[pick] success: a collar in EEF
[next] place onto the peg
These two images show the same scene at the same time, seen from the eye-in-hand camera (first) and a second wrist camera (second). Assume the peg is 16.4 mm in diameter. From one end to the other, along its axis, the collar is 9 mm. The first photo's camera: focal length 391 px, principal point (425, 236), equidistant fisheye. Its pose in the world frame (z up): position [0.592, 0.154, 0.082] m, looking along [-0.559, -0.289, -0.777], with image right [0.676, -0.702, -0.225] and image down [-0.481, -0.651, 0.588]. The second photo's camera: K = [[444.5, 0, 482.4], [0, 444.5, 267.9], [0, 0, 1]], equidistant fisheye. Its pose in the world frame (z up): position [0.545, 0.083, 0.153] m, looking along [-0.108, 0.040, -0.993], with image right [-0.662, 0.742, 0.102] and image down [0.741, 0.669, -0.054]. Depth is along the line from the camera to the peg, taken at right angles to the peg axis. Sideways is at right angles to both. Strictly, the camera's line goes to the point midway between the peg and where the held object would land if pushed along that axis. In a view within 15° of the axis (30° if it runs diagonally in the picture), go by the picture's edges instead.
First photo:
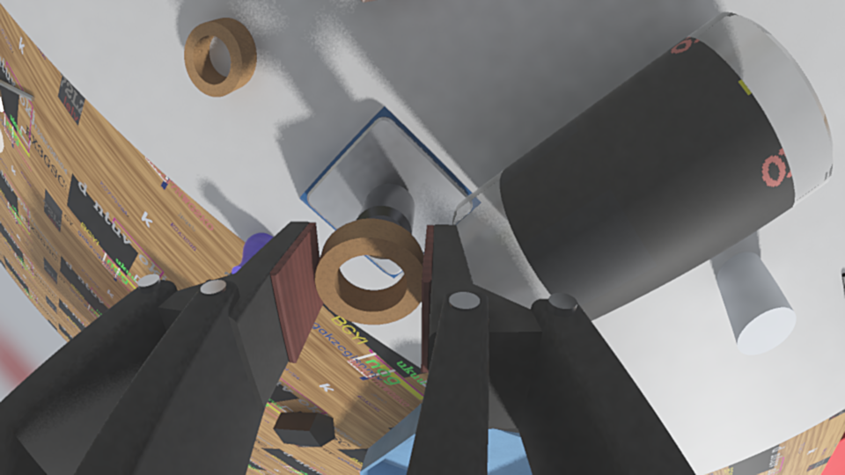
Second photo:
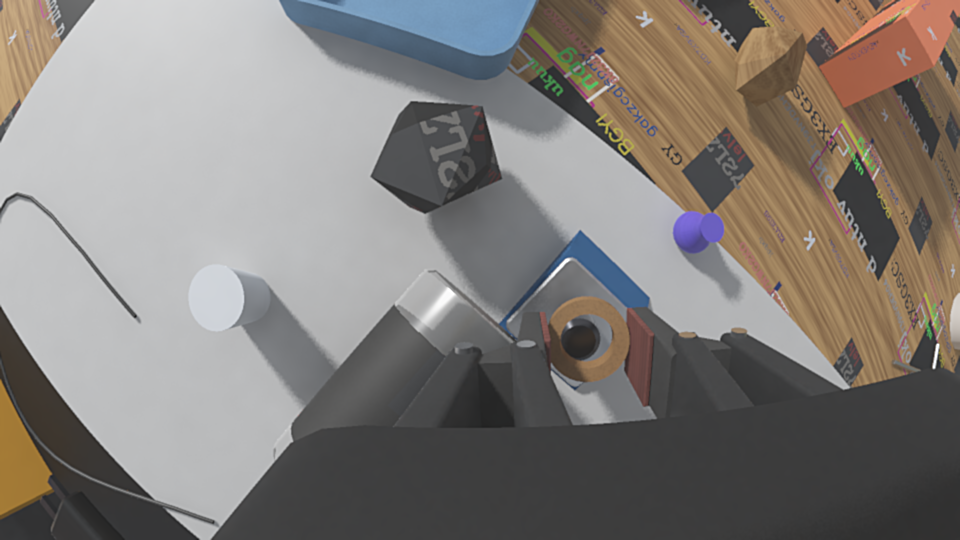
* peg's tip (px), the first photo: (381, 236)
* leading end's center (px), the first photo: (372, 263)
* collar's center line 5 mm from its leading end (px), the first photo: (371, 275)
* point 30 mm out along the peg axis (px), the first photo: (364, 299)
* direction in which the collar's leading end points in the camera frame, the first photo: [-0.06, -0.53, 0.85]
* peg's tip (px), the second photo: (578, 341)
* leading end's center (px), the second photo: (586, 336)
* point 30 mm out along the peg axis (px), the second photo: (590, 374)
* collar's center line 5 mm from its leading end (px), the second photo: (586, 339)
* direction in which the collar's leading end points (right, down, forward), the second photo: [0.18, -0.05, 0.98]
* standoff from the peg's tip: 7.2 mm
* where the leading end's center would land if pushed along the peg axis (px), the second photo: (583, 329)
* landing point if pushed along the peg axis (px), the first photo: (376, 251)
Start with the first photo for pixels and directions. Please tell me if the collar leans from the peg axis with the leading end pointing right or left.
left
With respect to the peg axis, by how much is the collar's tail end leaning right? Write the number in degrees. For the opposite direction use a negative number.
6
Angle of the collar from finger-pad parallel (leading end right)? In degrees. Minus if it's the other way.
-6
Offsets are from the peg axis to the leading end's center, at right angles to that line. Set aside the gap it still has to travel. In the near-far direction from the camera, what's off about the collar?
It's too far from the camera.
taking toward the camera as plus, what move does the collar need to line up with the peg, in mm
+4.8 mm
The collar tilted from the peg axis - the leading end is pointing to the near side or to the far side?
near side
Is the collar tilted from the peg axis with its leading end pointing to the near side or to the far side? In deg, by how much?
near side, 5°
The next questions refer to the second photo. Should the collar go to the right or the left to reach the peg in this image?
The left
